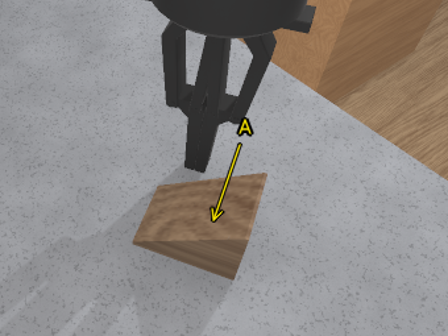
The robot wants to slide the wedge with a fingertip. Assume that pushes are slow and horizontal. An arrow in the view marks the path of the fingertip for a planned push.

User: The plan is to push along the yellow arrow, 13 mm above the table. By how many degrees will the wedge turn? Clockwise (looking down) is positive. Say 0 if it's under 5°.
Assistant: 0

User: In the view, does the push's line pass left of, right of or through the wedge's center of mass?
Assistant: Through it

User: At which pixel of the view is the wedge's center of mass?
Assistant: [210, 222]

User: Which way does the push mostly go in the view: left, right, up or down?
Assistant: down

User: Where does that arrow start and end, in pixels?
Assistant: From [239, 144] to [213, 219]
